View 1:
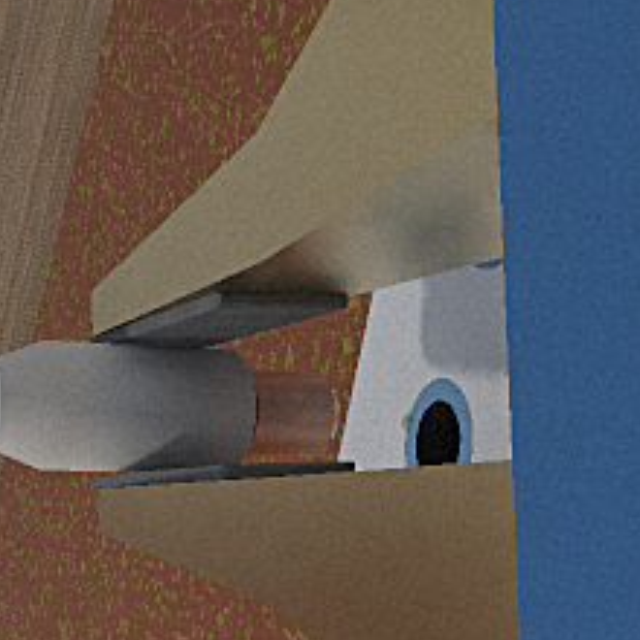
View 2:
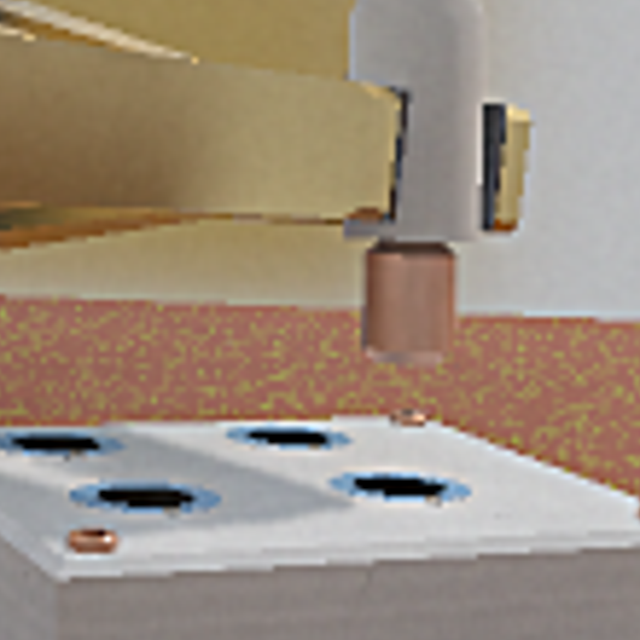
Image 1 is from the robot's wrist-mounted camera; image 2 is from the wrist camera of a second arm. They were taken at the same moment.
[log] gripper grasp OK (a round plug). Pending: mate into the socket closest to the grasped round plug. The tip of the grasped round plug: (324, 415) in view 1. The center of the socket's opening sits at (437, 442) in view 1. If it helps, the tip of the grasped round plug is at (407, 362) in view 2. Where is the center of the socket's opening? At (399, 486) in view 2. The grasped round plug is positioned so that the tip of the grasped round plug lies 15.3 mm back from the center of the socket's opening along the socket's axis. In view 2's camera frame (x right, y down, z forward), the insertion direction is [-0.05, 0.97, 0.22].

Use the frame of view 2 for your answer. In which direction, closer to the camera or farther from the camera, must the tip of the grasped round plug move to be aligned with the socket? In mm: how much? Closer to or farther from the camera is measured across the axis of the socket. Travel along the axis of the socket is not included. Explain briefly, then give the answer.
View 2: tip at (407, 362), socket at (399, 486)
View 1: tip at (324, 415), socket at (437, 442)
Let g be the gap along the axis, d the offset away from view 2's camera, and s the offset to the right in view 2
s ≈ -0.1 mm
In view 2 it looks 14.3 mm out along the axis: 0.98 g + 0.2 d = 14.3
In view 1 it looks -2.7 mm across the axis (down is positive): 0.71 d + 0.7 s = -2.7
Solving: g = 15.3 mm, d = -3.7 mm
Answer: 3.7 mm farther
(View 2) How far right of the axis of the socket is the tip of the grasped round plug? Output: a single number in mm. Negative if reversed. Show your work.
Tip at (407, 362), socket at (399, 486)
Gap along the axis ≈ 15.3 mm
Pushed straight in, it lands at (398, 493)
Its miss has a component of 0.5 px left
Scale that way ≈ 8.57 px/mm
Offset = 0.5 / 8.57 = 0.1 mm
Answer: -0.1
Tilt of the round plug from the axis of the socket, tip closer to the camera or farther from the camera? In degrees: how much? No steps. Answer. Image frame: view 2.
4° closer
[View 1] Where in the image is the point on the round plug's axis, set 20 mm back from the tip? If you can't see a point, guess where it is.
(183, 410)
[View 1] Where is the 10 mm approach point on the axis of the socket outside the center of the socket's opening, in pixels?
(369, 438)
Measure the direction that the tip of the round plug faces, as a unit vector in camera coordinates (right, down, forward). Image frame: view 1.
[0.92, 0.02, 0.39]
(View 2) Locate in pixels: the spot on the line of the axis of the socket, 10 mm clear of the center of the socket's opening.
(404, 403)
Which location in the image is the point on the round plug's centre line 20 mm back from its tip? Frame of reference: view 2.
(412, 187)
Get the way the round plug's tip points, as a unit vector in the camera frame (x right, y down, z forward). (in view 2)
[-0.02, 0.99, 0.14]
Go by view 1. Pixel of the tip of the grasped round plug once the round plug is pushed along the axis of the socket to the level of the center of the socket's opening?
(429, 422)
